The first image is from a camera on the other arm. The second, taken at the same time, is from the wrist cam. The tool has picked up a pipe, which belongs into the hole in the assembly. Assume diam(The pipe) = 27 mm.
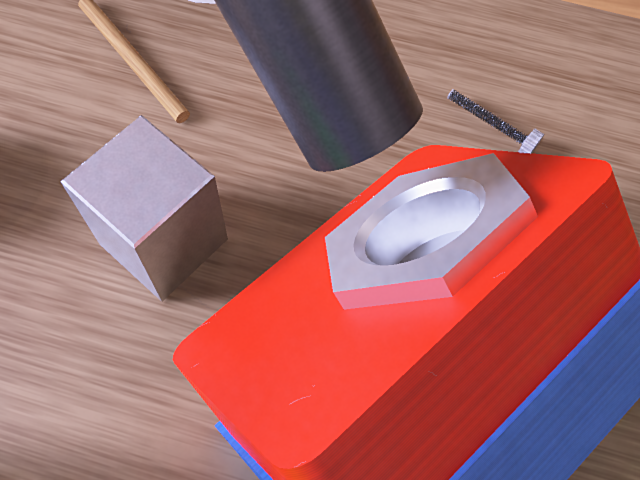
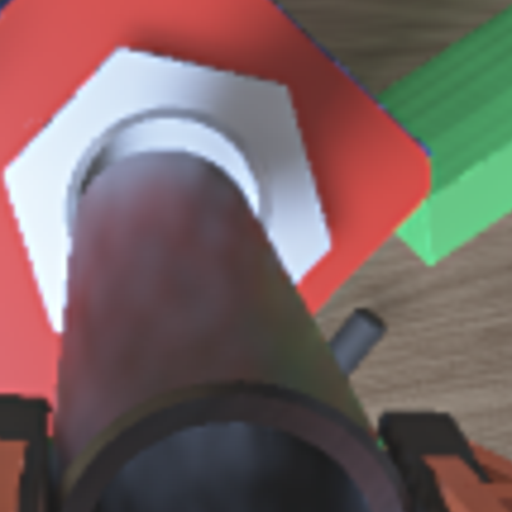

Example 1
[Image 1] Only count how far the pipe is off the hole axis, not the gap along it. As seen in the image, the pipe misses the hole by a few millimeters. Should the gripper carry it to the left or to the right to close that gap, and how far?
To the right, 1.7 mm
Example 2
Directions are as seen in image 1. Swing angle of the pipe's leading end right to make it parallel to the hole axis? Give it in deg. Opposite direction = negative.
0
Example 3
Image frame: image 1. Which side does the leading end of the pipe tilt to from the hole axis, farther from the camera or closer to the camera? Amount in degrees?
0°
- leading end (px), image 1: (364, 134)
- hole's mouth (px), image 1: (417, 219)
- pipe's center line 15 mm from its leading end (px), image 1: (332, 73)
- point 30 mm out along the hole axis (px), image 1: (359, 106)
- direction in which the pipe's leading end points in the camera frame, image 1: [0.47, 0.77, 0.42]
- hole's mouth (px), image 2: (168, 210)
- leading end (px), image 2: (163, 241)
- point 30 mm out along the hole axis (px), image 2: (176, 245)
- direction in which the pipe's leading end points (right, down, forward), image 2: [0.02, -0.28, 0.96]
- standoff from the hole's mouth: 24.0 mm
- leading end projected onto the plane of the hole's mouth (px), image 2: (158, 214)
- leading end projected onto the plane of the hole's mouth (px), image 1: (410, 222)
